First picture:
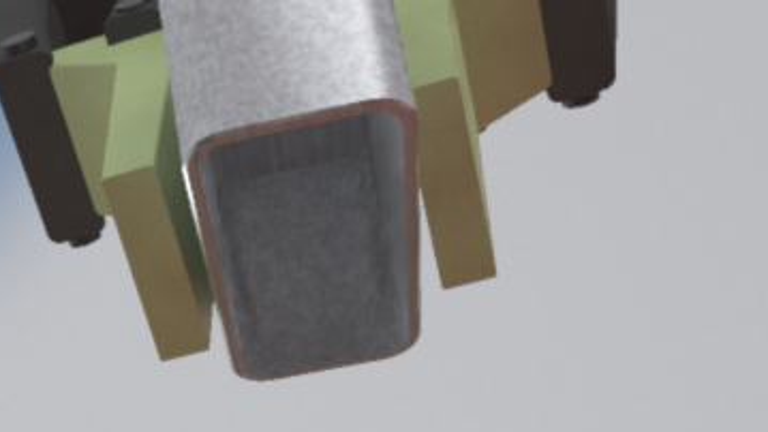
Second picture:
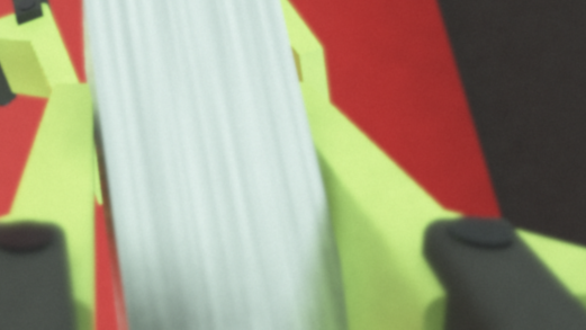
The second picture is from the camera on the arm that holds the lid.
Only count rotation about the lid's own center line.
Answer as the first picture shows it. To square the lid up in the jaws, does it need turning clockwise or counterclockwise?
Counterclockwise
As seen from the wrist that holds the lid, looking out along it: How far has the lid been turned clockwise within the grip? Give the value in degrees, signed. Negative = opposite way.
-7
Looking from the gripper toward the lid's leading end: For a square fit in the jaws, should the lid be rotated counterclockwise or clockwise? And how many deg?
Clockwise, 7°
